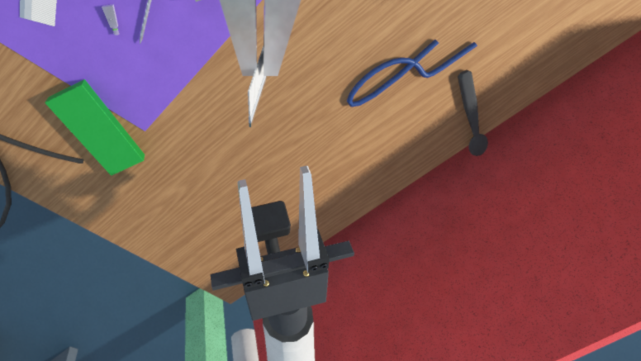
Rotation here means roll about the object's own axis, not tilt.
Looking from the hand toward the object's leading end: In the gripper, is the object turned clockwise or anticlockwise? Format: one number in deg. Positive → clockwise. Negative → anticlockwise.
16
